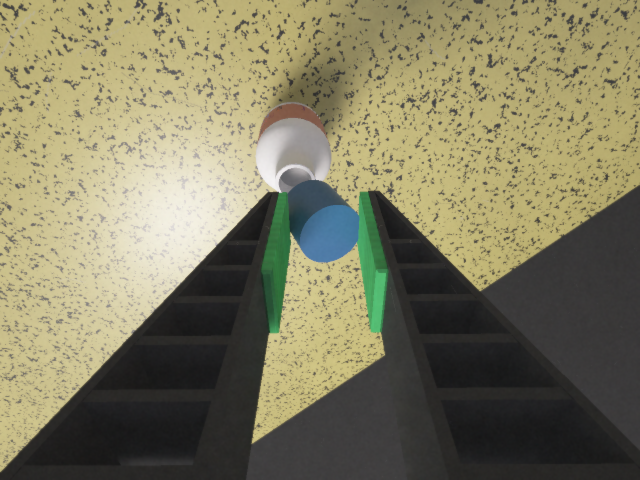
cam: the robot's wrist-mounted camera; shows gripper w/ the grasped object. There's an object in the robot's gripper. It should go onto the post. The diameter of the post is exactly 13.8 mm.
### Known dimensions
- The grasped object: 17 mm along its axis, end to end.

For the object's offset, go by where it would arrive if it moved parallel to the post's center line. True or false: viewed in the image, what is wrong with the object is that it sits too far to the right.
True
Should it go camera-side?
Yes.
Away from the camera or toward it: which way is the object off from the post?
away
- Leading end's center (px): x=309, y=206
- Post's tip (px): x=295, y=183
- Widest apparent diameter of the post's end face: 41 px
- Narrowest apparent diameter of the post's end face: 38 px
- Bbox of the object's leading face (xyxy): [281, 179, 336, 232]
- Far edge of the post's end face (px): x=297, y=202
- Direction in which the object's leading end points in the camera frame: [-0.37, -0.51, 0.78]
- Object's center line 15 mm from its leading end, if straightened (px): x=312, y=232
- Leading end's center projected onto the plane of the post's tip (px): x=307, y=187
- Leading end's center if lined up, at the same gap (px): x=296, y=202
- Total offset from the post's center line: 4.1 mm
